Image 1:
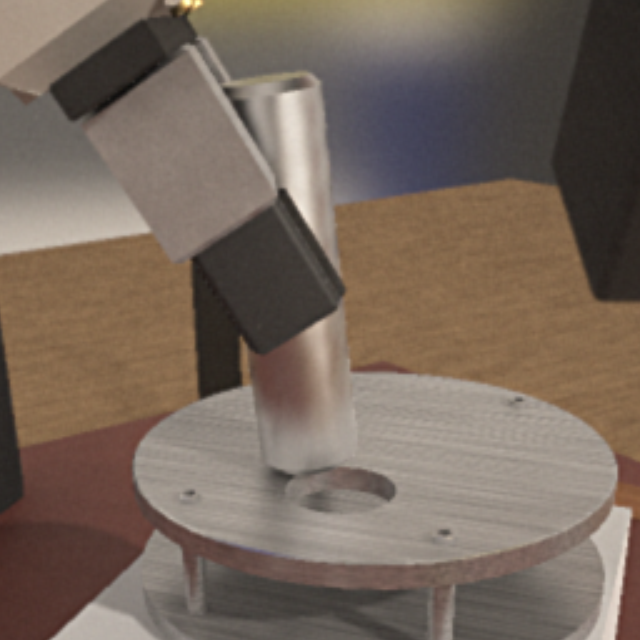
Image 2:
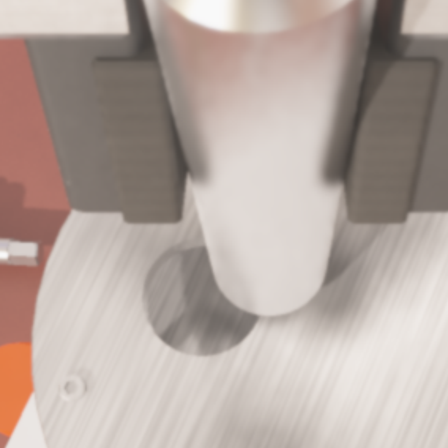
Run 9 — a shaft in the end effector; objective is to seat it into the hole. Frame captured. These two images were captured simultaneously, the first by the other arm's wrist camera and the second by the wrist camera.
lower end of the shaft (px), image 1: [310, 458]
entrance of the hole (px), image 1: [340, 489]
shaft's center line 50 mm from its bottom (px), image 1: [283, 233]
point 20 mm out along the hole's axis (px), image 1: [340, 400]
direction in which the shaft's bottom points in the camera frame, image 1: [0.13, 0.89, 0.43]
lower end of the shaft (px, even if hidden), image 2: [269, 264]
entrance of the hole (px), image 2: [203, 296]
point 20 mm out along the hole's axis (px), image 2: [191, 268]
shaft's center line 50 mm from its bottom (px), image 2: [264, 113]
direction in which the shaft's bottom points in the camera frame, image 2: [0.02, 0.26, 0.97]
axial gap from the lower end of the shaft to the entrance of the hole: 1.9 mm
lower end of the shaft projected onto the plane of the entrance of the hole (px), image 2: [269, 267]
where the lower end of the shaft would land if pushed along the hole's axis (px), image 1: [310, 465]

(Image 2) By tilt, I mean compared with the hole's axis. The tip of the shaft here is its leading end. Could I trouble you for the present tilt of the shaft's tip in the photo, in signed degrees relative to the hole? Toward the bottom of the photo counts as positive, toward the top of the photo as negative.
+5.8°

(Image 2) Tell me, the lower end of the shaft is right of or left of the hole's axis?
right

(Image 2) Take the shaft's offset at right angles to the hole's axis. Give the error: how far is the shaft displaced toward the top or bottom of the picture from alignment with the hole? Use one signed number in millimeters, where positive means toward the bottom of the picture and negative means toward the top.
-5.7 mm

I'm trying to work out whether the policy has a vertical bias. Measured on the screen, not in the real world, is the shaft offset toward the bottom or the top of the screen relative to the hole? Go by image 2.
Top

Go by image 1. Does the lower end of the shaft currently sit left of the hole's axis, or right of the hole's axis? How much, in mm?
left, 6.5 mm

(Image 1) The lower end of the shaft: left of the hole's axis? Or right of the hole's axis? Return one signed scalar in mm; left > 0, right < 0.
6.5
